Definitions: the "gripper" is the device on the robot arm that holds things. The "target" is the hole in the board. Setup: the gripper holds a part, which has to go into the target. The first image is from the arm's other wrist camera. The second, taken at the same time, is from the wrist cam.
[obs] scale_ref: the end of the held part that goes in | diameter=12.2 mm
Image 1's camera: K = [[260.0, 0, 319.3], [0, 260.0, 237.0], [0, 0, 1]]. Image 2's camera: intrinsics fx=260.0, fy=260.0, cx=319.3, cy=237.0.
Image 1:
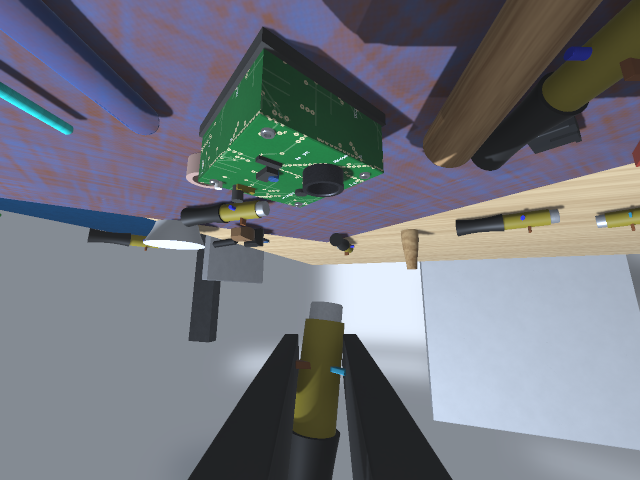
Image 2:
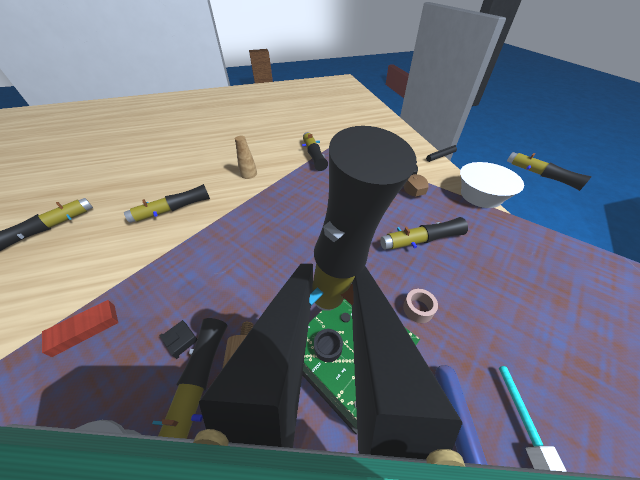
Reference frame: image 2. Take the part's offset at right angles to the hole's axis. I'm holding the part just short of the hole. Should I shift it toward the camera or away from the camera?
I should shift it toward the camera.
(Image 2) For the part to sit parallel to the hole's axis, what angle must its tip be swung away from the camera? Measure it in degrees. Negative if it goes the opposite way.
-9.1
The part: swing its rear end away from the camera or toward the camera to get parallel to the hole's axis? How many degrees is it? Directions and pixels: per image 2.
Away, 9.1°
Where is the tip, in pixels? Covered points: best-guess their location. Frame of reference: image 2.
[326, 297]
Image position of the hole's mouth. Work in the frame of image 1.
[323, 189]
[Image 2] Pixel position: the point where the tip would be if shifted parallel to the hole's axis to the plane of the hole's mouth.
[326, 337]
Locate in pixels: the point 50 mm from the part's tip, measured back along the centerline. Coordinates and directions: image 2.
[345, 237]
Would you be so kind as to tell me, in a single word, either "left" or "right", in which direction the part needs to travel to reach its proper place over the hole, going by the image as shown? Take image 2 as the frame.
right
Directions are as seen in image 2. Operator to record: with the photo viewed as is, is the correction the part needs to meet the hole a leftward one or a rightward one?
Rightward
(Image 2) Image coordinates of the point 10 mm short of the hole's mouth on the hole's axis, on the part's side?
[328, 335]
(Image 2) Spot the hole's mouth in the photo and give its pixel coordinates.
[328, 342]
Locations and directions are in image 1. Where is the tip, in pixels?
[326, 303]
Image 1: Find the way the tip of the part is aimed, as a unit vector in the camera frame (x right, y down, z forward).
[0.12, -0.93, 0.35]
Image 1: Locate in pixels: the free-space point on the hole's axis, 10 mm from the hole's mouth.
[323, 213]
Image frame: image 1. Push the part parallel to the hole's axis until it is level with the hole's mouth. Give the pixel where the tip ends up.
[326, 192]
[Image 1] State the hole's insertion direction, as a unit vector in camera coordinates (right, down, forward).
[0.00, -0.98, 0.21]
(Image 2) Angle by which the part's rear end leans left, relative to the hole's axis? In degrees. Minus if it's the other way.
-6.5
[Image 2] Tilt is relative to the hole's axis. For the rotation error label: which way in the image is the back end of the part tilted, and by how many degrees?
Right, 6.5°
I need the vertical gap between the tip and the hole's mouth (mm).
44.8 mm
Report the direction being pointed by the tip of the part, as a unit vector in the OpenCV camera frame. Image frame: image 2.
[-0.09, 0.55, 0.83]
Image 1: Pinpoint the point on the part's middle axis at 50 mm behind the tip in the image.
[309, 466]
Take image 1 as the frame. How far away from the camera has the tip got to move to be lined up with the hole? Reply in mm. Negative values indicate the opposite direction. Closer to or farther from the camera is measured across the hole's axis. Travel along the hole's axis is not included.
-3.2
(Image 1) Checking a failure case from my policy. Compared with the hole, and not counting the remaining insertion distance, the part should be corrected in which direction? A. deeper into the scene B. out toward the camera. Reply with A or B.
B
